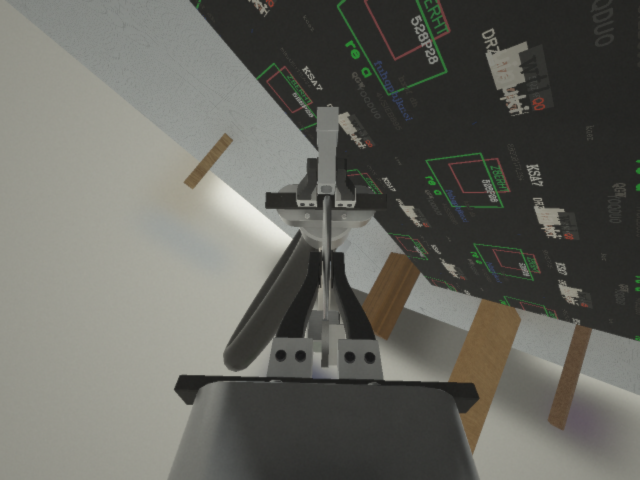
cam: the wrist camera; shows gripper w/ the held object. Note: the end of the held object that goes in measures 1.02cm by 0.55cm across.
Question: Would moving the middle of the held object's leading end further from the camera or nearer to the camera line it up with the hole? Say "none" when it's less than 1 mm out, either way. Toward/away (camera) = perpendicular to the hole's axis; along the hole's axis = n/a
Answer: nearer
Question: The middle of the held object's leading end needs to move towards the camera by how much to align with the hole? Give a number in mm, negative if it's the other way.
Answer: 6
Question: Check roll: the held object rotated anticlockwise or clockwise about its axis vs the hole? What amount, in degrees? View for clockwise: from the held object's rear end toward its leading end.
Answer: Unclear from this view: probably between 10° clockwise and 21° anticlockwise. I'd look again from closer, or from another side.
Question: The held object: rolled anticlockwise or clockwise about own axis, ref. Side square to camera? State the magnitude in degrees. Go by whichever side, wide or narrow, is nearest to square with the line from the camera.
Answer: Unclear from this view: probably between 16° clockwise and 14° anticlockwise. A closer look or another angle would help.
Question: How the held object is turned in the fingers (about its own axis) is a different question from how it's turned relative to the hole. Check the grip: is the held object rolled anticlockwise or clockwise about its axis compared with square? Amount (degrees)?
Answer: Unclear from this view: probably between 5° clockwise and 25° anticlockwise. A closer look or another angle would help.
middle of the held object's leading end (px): (327, 197)
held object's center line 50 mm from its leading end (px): (326, 274)
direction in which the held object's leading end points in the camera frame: [0.02, -0.97, 0.25]
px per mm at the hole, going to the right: 1.6
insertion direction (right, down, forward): [0.02, -0.97, 0.25]
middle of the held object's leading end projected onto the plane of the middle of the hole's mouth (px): (327, 193)
